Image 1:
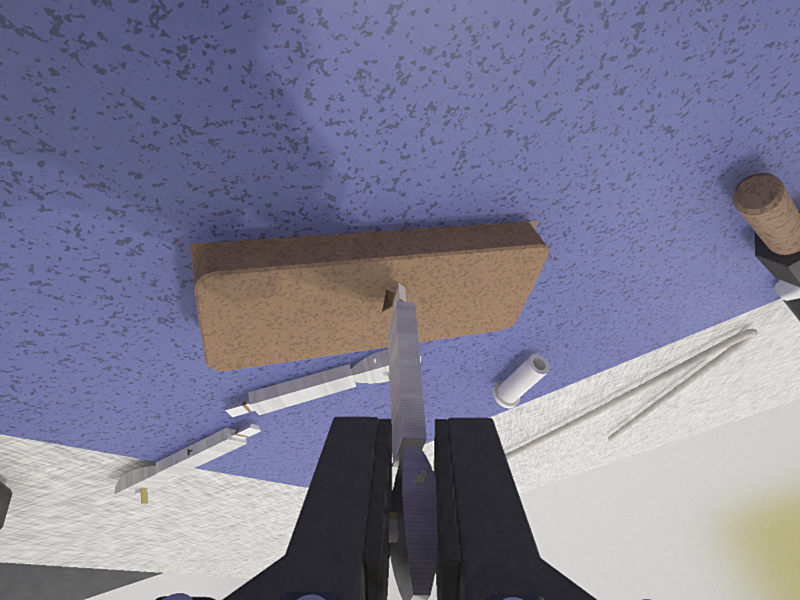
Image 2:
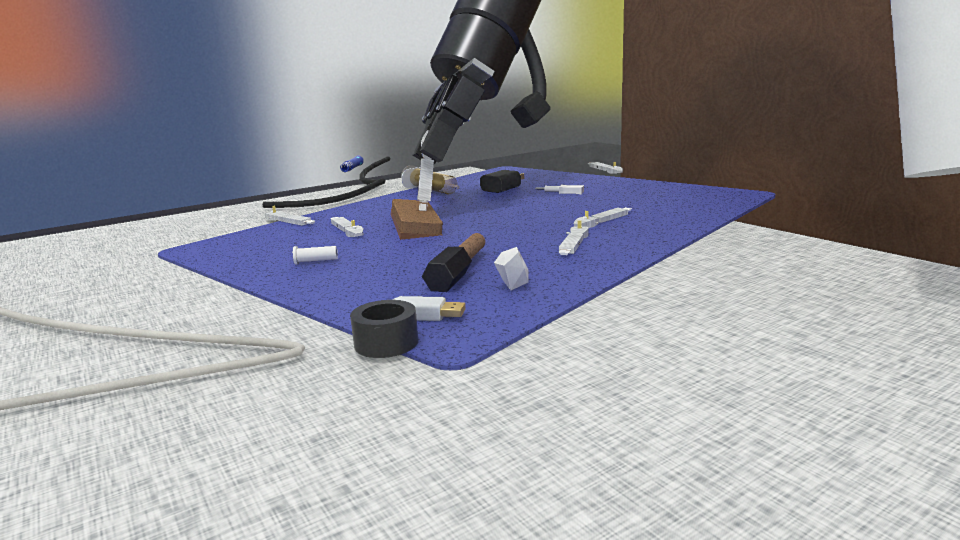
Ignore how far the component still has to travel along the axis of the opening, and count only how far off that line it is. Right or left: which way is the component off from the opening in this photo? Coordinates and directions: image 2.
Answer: It's off to the right.
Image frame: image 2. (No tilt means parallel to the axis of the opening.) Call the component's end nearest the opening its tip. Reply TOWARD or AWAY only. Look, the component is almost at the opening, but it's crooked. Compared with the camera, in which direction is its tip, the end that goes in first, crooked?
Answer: TOWARD
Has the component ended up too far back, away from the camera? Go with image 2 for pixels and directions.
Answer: No
